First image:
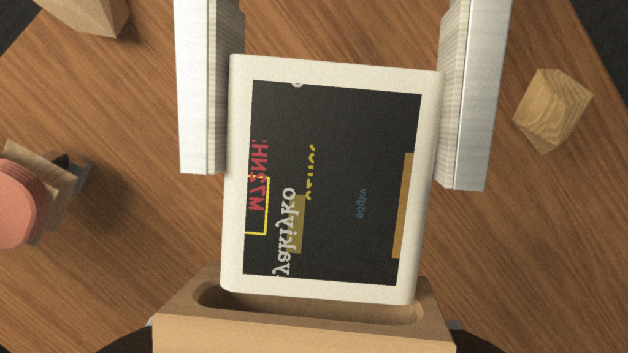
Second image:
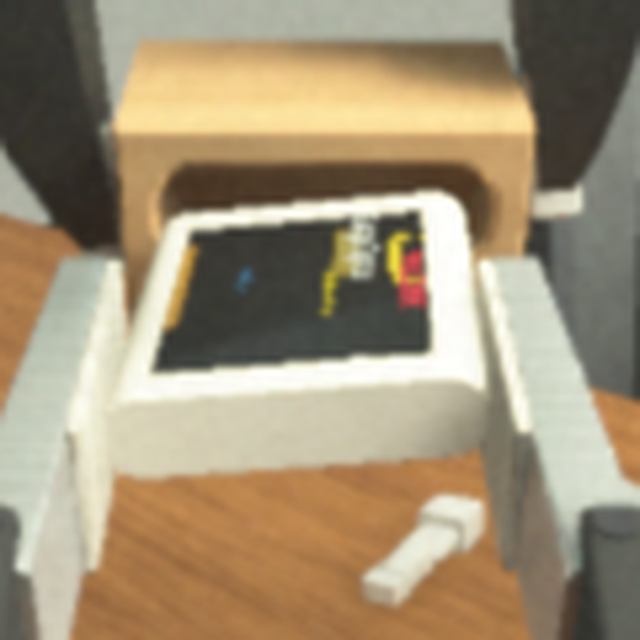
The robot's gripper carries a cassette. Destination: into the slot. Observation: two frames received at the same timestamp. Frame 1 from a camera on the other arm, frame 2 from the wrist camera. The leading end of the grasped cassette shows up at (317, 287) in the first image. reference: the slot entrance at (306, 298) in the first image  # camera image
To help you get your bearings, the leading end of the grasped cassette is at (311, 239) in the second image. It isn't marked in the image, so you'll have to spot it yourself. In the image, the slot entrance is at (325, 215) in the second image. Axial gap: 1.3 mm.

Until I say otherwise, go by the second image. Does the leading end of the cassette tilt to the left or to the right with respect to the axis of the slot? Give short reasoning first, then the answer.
Leading end at (311, 239)
50 mm back along its center line: (295, 408)
If it were straight, that would be at (314, 426)
The difference has a component of 17.9 px to the left
At about 7.88 px/mm, that's 17.9 / 7.88 = 2.3 mm
Its tail end leans asin(2.3 / 50) = 3° that way, so its leading end points to the right
So: right
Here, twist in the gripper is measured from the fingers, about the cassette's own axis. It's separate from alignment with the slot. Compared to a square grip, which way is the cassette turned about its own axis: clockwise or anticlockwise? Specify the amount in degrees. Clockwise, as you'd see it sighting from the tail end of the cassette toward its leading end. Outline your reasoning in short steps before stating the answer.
Across its leading end, its midline runs from (161, 252) to (463, 226)
Square in the fingers, that would run from (160, 236) to (463, 242)
So it's rolled about 7° anticlockwise
So: 7° anticlockwise
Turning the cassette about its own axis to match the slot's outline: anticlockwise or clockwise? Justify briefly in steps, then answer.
Across its leading end, its midline runs from (161, 252) to (463, 226)
Matched to the slot, that would run from (160, 236) to (463, 242)
So it's rolled about 7° anticlockwise
So: clockwise
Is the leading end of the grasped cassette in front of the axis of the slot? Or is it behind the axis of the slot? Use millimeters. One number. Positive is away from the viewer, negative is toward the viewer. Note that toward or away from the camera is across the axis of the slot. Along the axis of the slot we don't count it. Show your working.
The second image: leading end at (311, 239), slot at (325, 215)
The first image: leading end at (317, 287), slot at (306, 298)
Let g be the gap along the axis, d the offset away from the second image's camera, and s the offset to the right in the second image
s ≈ -2.4 mm
In the second image it looks 3.8 mm out along the axis: 0.46 g + 0.89 d + 0.01 s = 3.8
In the first image it looks 2.6 mm out along the axis: 0.91 g + 0.42 d + 0.03 s = 2.6
Solving: g = 1.3 mm, d = 3.6 mm
So: +3.6
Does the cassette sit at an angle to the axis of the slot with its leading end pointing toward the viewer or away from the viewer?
away
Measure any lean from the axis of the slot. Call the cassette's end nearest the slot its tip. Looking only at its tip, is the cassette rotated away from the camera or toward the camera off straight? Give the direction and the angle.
Away from the camera, 3°
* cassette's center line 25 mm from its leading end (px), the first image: (326, 191)
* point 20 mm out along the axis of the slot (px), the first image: (309, 218)
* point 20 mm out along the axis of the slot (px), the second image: (327, 278)
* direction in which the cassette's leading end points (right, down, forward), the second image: [0.05, -0.49, 0.87]
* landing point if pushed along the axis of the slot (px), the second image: (311, 235)
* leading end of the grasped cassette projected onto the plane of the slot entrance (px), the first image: (317, 292)
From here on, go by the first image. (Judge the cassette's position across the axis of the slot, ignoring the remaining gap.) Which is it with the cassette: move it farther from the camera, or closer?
Move it closer to the camera, 3.4 mm.
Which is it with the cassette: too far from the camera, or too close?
Too far from the camera, 3.4 mm.
